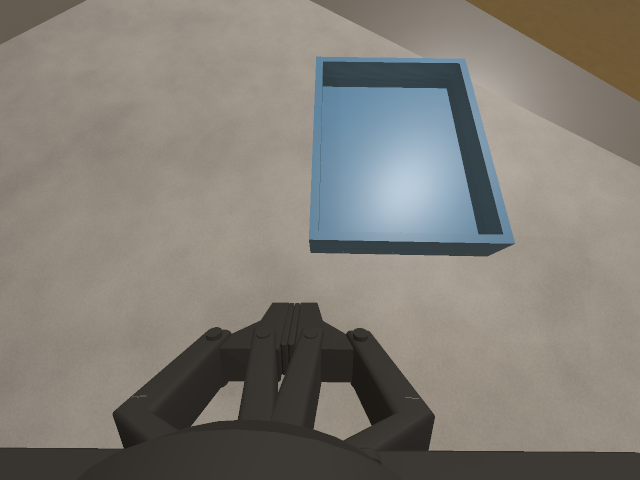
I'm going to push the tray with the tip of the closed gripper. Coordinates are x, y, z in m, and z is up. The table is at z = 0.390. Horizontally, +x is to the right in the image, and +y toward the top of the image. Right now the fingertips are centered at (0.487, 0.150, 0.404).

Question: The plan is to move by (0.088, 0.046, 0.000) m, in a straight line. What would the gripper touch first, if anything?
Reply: The tray

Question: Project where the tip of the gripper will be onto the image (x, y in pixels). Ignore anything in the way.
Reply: (488, 212)
